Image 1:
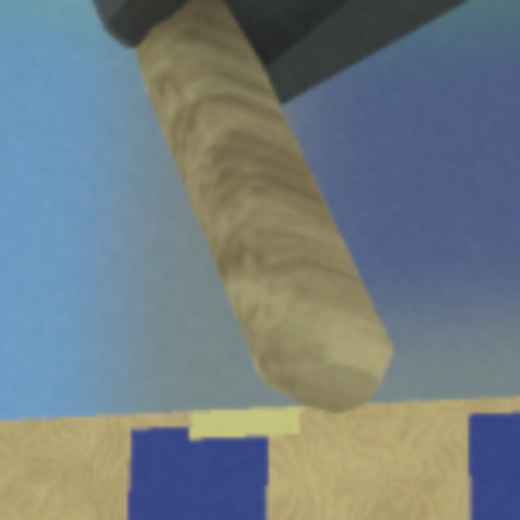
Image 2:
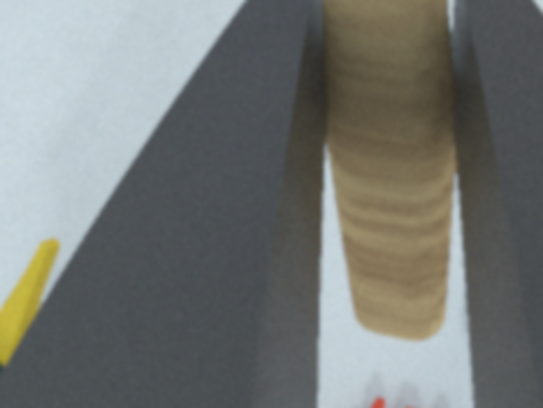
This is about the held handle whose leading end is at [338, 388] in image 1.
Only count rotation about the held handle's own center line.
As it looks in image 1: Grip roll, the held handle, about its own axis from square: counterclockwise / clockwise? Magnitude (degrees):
16 degrees counterclockwise
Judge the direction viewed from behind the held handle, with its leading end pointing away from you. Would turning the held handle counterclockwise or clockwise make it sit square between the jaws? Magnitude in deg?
16 degrees counterclockwise
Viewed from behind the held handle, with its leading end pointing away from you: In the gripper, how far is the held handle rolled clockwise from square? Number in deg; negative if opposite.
16
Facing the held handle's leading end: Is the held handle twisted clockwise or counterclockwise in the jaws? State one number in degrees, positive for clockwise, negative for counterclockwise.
-16
